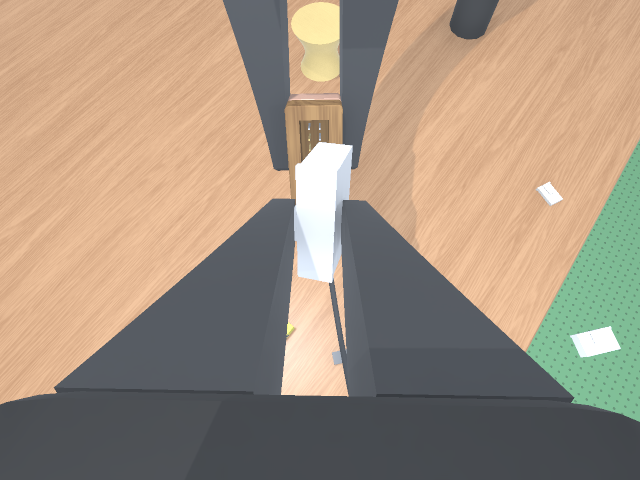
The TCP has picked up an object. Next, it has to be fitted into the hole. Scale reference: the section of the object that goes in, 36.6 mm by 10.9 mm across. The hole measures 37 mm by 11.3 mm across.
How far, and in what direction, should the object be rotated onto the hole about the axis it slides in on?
2.4 degrees counterclockwise
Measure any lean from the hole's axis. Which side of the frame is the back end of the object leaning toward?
Left
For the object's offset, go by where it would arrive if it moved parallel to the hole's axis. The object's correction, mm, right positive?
-6.8 mm
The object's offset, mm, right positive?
6.8 mm
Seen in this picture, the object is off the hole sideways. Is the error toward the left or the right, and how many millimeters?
Toward the right, 6.8 mm
